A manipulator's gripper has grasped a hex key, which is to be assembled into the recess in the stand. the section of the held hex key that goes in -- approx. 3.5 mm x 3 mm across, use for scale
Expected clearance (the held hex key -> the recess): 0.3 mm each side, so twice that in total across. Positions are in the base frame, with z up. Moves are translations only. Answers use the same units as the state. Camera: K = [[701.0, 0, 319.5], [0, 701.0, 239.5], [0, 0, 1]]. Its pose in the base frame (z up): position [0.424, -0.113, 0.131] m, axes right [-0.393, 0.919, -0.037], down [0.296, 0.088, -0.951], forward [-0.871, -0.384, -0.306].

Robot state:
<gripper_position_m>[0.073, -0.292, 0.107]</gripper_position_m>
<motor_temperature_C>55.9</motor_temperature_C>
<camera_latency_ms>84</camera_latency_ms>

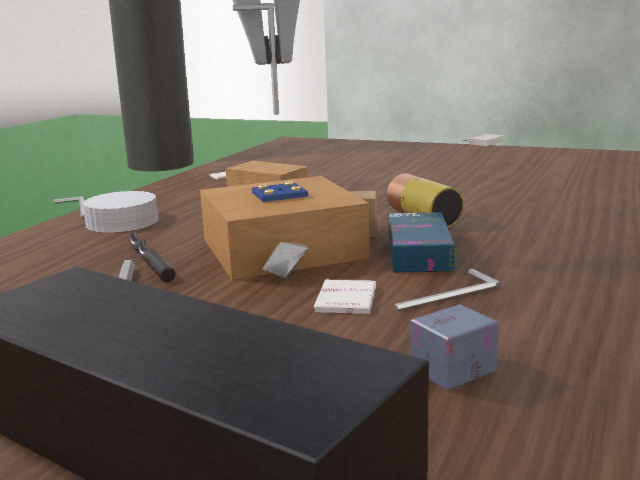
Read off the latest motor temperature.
55.9 C

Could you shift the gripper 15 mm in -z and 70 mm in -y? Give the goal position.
[0.073, -0.362, 0.092]
